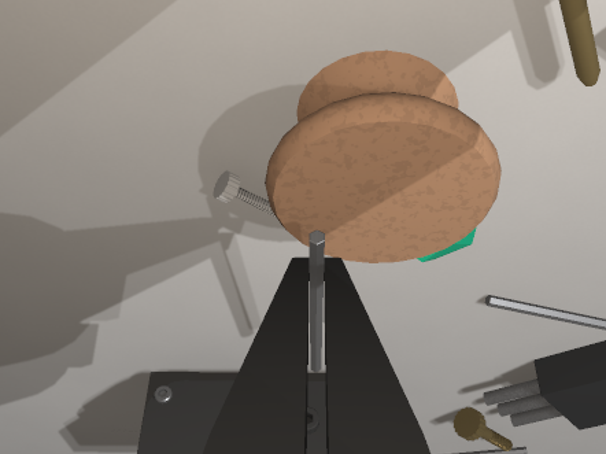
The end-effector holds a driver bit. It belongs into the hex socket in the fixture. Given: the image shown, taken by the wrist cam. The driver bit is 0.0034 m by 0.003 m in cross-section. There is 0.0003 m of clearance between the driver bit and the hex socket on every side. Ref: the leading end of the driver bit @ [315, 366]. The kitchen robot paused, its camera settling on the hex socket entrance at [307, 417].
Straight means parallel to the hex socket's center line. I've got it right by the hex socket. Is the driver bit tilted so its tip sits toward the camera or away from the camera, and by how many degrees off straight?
Tip away from the camera, 5.9°
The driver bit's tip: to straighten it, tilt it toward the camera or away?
Toward, by 5.9°.
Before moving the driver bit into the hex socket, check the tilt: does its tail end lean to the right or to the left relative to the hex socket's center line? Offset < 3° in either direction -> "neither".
neither
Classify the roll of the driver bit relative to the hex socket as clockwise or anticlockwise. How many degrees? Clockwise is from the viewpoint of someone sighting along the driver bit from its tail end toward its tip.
Unclear from this view: somewhere between 17.0° clockwise and 15.0° anticlockwise. I'd look again from closer, or from another side.
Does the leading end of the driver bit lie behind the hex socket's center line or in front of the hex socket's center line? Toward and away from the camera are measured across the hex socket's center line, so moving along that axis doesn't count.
in front
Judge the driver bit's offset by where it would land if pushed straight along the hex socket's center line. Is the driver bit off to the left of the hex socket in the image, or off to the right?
It's off to the right.
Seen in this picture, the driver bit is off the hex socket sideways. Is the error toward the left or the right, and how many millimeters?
Toward the right, 2.8 mm
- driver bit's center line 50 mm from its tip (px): [316, 284]
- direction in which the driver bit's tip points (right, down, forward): [0.00, 0.54, 0.84]
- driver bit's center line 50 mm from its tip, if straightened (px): [315, 264]
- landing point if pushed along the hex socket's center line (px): [315, 423]
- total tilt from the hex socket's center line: 5.9°
